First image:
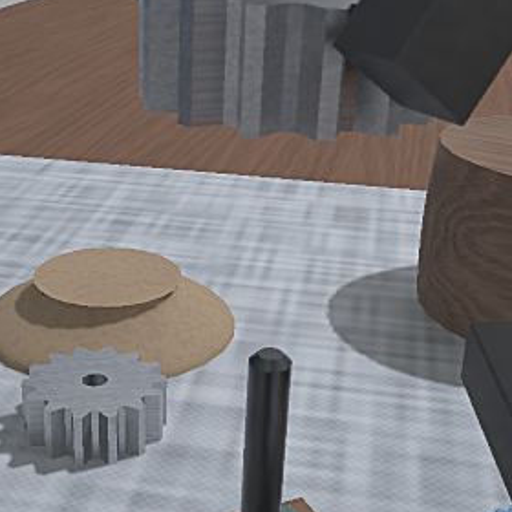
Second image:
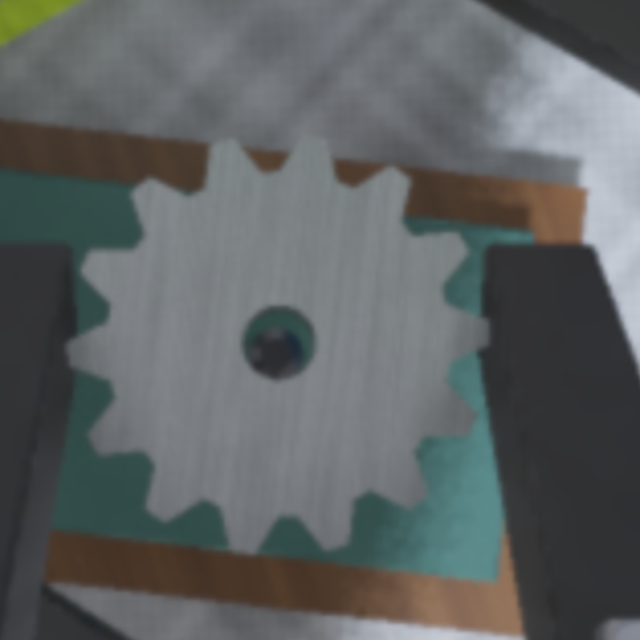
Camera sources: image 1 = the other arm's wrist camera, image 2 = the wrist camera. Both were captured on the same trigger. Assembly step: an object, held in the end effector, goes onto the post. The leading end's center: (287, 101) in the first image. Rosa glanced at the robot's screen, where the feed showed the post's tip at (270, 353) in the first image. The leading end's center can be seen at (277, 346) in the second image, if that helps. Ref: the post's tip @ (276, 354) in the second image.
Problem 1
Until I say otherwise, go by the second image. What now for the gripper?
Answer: It's lined up and straight, so push it straight on.
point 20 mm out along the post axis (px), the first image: (279, 218)
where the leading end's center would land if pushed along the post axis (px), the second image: (277, 355)
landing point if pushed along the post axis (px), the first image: (270, 353)

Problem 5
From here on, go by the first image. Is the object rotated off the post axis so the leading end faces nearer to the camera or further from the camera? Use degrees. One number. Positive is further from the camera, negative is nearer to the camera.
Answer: 0
